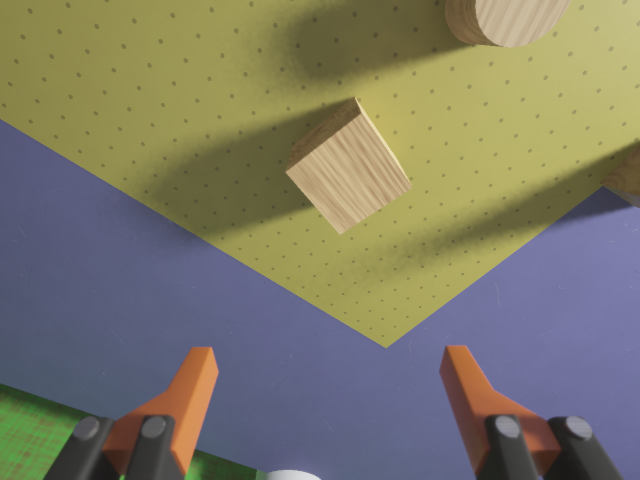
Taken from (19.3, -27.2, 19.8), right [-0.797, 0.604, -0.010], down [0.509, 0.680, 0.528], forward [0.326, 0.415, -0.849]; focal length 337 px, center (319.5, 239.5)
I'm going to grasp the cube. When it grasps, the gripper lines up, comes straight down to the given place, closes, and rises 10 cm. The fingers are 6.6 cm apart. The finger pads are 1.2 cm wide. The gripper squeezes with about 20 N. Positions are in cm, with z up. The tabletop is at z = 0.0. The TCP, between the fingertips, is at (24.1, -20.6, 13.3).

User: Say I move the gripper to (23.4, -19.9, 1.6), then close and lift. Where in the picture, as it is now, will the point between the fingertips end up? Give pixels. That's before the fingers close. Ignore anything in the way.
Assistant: (343, 196)

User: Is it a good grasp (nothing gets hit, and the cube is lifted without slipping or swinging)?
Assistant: No
